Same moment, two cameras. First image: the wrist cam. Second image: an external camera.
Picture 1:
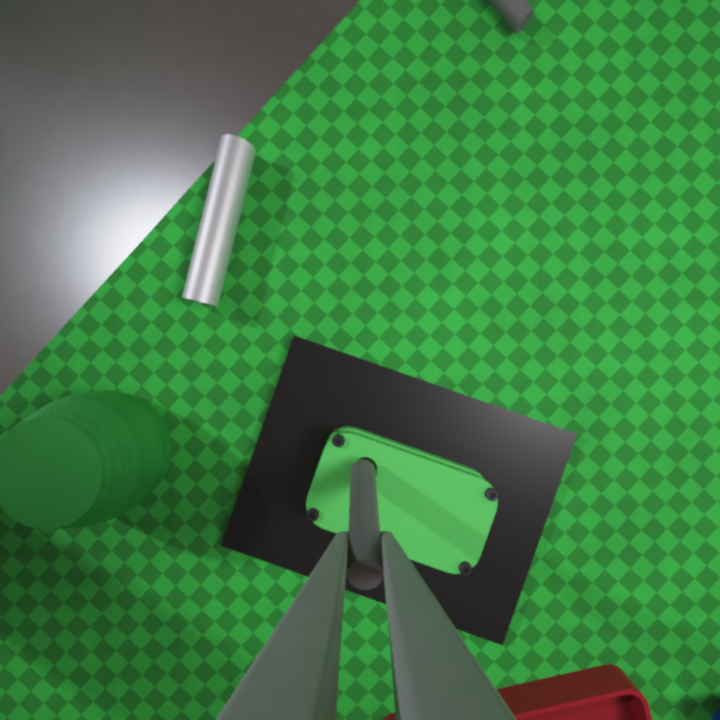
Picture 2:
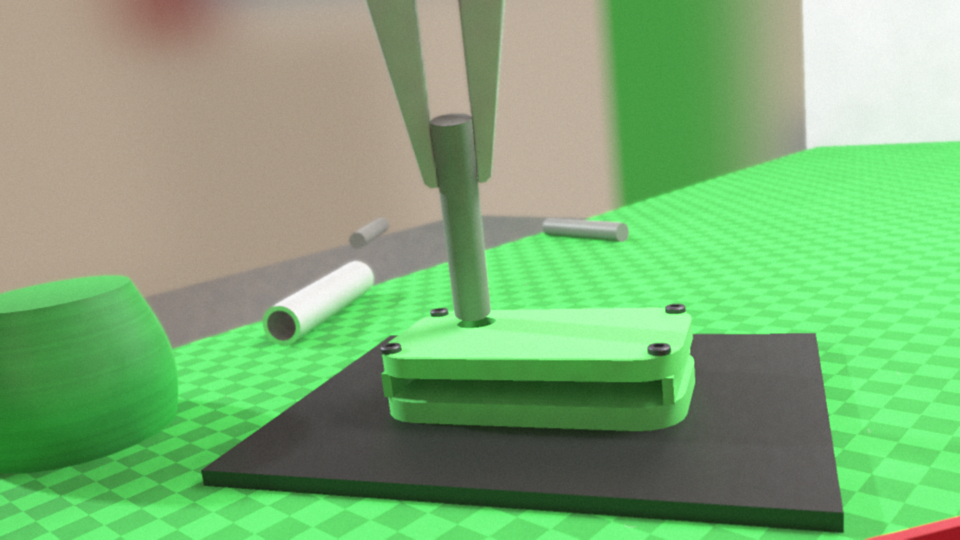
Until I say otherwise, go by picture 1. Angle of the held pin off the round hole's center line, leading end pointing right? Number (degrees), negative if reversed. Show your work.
Leading end at [362, 470]
50 mm back along its center line: [364, 542]
If it were straight, that would be at [362, 509]
The difference has a component of 1.7 px right
At about 2.73 px/mm, that's 1.7 / 2.73 = 0.6 mm
Its tail end leans asin(0.6 / 50) = 1° that way, so its leading end points left
Final answer: -1

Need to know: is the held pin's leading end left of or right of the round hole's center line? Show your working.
Leading end at [362, 470], round hole at [364, 469]
Gap along the axis ≈ 3.7 mm
Pushed straight in, it lands at [362, 468]
Its miss has a component of 1.8 px left
Scale that way ≈ 2.0 px/mm
Offset = 1.8 / 2.0 = 0.9 mm
Final answer: left

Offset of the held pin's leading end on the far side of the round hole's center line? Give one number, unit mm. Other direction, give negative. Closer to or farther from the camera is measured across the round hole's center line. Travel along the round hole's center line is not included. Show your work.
Picture 1: leading end at [362, 470], round hole at [364, 469]
Picture 2: leading end at [472, 311], round hole at [476, 322]
Let g be the gap along the axis, d the offset away from picture 1's camera, and s the offset to the right in picture 1
s ≈ -0.9 mm
In picture 1 it looks 0.5 mm out along the axis: 0.27 g + 0.96 d + 0.01 s = 0.5
In picture 2 it looks 3.7 mm out along the axis: 0.96 g - 0.27 d - 0.01 s = 3.7
Solving: g = 3.7 mm, d = -0.5 mm
Final answer: -0.5

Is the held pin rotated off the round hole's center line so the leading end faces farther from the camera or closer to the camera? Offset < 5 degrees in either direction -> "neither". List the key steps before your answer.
If it were straight, the held pin would be seen about 16° from end-on
It's seen about 30° from end-on
Its tail end leans 30 - 16 = 14° farther from the camera, so its leading end points closer to the camera
Final answer: closer

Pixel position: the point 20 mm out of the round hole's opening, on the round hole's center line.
[364, 482]

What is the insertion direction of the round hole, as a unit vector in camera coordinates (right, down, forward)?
[0.01, 0.00, 1.00]

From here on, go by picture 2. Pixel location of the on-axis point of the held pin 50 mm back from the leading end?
[456, 168]

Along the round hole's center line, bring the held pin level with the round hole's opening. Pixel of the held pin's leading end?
[473, 322]
